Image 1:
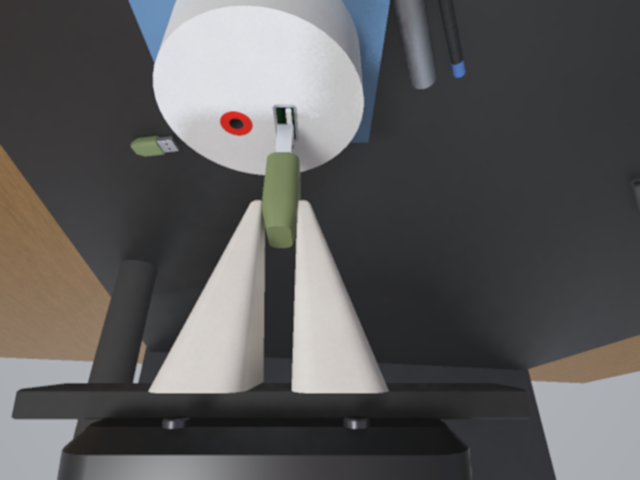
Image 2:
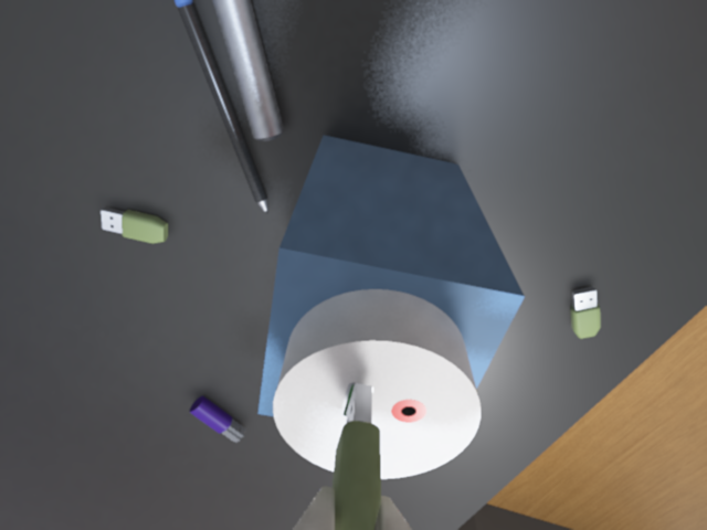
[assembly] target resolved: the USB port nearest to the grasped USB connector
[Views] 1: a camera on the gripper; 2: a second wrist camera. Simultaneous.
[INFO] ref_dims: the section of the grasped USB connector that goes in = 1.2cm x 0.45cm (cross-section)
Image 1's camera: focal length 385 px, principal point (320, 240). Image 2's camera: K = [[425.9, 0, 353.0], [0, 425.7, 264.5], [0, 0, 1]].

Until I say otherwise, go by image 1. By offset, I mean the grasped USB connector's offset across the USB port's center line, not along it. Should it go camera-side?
Yes.
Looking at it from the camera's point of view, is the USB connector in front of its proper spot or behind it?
behind
